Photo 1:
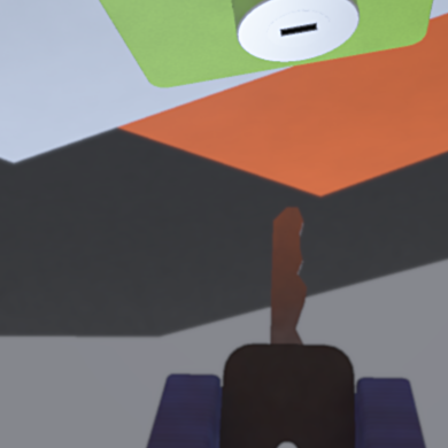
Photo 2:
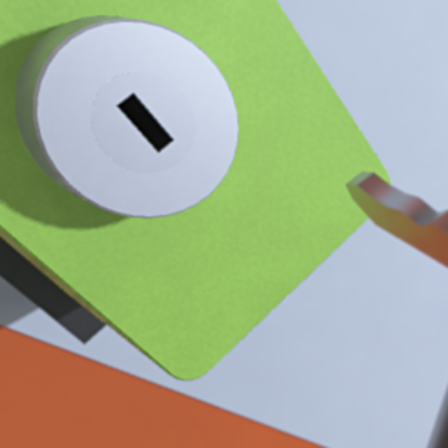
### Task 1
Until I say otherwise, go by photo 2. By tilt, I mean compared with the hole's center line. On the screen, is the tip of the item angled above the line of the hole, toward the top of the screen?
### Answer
Yes
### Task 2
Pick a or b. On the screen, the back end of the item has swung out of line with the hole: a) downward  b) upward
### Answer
a
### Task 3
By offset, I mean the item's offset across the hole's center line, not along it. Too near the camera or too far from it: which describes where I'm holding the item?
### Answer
Too far from it.
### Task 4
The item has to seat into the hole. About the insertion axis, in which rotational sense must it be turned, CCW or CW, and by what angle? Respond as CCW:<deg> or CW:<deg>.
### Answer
CCW:5
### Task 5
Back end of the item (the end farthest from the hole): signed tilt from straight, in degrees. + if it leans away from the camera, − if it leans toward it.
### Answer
7°
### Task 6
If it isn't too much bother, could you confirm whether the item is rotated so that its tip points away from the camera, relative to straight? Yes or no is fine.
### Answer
No
